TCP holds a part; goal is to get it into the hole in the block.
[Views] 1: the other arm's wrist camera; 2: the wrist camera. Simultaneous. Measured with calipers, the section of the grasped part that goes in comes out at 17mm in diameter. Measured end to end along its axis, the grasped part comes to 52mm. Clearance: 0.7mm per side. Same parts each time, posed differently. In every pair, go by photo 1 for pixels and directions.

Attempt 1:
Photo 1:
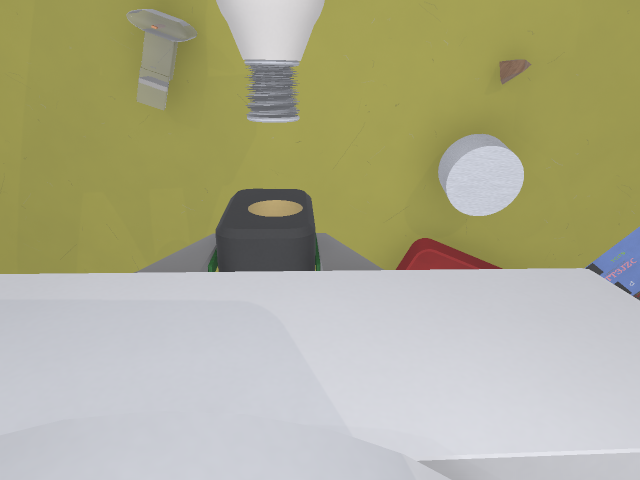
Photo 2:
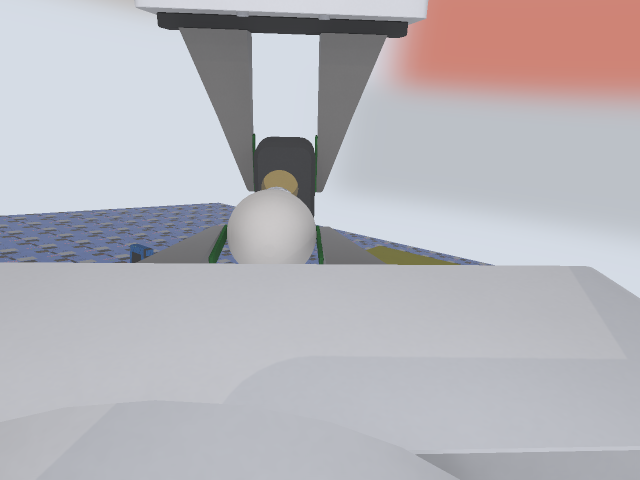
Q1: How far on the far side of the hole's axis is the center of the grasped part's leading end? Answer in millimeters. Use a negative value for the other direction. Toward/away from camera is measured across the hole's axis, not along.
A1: 0.0
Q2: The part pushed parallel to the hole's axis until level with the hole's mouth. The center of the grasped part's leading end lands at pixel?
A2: (275, 207)

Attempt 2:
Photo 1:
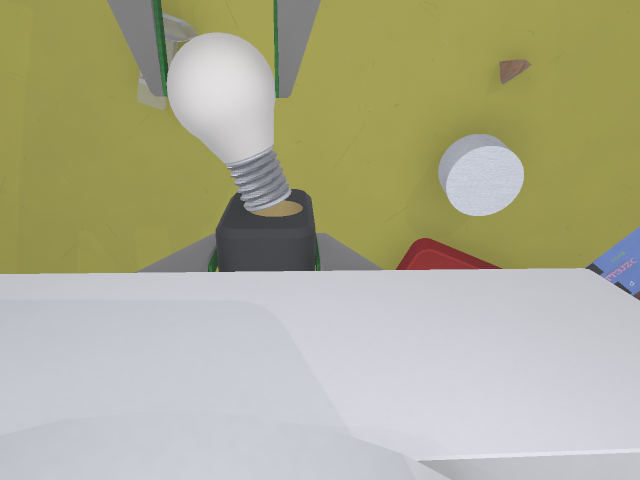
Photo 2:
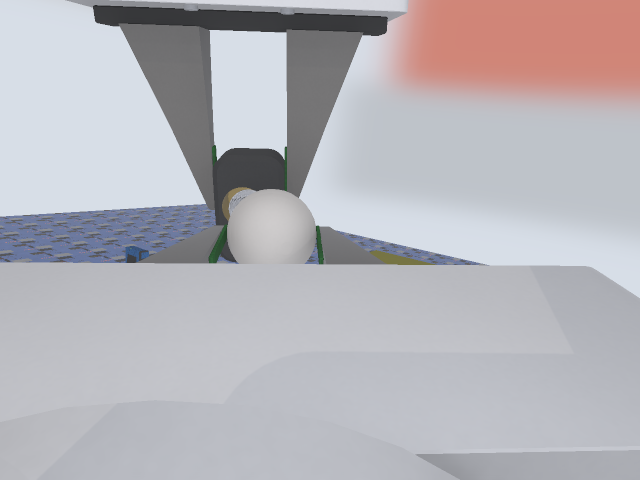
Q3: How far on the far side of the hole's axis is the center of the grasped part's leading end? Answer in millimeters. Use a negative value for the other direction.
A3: -0.8
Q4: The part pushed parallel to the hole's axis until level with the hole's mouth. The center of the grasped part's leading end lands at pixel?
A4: (269, 208)

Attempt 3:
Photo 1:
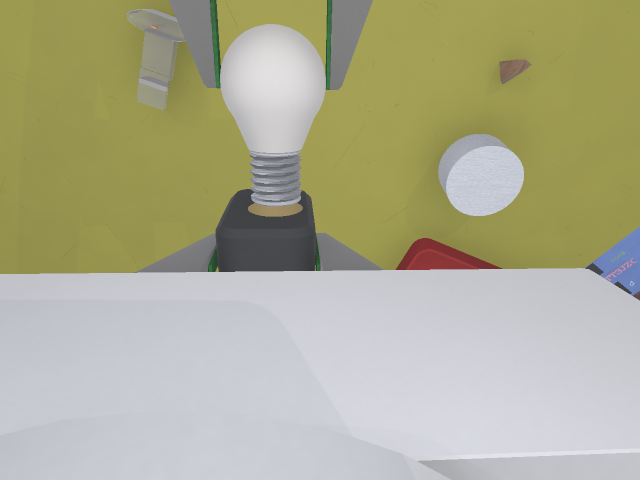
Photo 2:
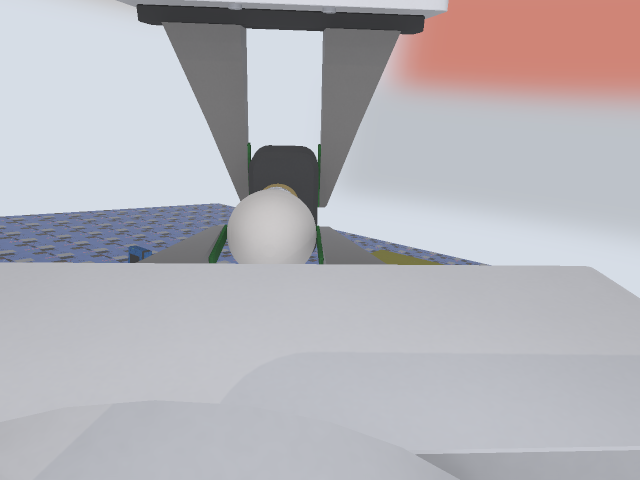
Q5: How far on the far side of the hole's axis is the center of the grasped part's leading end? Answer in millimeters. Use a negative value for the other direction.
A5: -0.6
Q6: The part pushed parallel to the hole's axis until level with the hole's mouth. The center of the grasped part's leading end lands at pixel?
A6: (276, 208)
